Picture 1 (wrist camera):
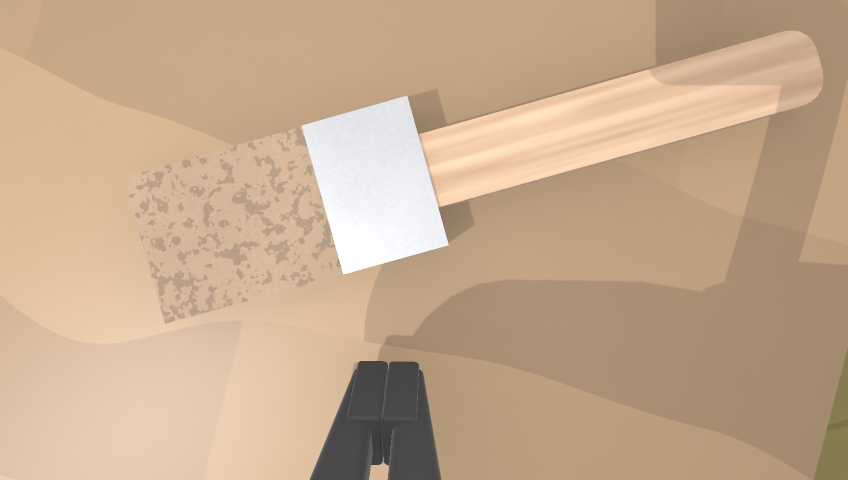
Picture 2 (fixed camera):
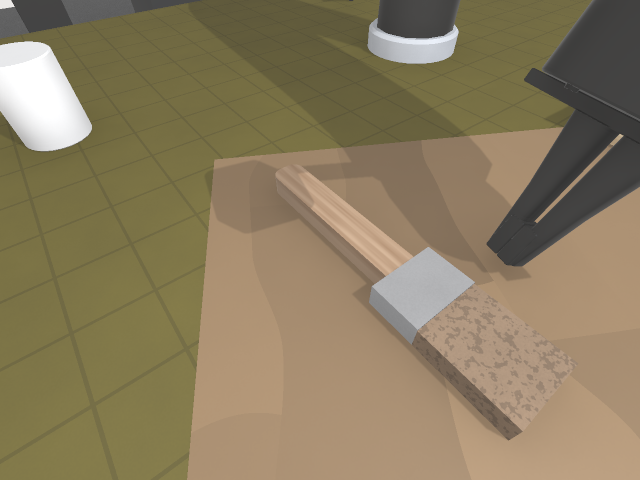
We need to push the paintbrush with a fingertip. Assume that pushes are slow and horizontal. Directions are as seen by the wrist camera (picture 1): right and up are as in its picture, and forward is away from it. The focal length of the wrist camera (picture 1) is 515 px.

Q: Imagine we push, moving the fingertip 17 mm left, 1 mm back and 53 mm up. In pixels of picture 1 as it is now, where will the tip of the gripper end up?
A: [318, 171]

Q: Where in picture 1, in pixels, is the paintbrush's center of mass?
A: [428, 173]

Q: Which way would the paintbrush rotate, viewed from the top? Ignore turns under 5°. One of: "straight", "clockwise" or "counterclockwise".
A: clockwise
